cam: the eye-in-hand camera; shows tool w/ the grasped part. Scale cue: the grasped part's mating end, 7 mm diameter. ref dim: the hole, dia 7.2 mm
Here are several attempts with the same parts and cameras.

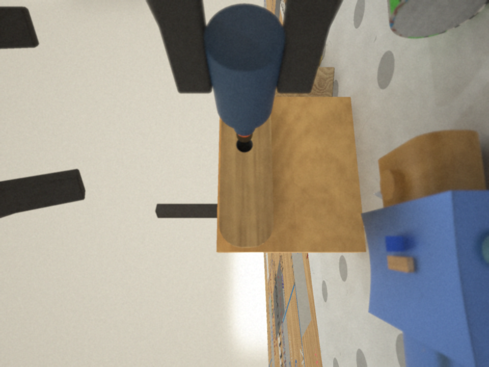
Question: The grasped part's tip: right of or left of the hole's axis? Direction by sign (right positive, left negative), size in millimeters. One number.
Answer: 0
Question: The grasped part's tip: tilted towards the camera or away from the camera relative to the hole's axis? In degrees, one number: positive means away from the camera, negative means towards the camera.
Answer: 0.0
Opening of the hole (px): (244, 144)
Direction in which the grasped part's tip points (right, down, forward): [0.00, 0.25, 0.97]

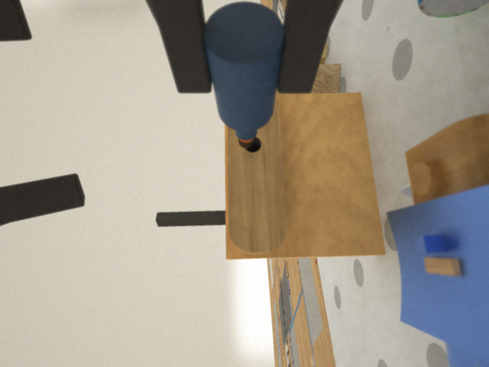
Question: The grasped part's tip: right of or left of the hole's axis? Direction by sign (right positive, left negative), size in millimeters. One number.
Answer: -3
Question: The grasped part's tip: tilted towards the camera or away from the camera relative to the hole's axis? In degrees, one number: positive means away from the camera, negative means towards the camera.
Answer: -3.1
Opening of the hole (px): (252, 144)
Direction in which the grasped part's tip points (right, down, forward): [0.02, 0.32, 0.95]

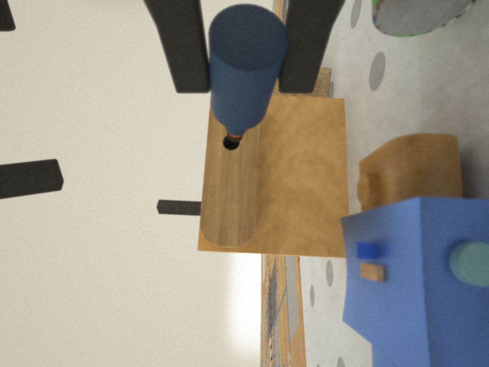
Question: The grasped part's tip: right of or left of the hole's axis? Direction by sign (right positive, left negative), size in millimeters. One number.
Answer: 2
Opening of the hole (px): (231, 142)
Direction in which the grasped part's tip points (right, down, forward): [-0.09, 0.25, 0.96]
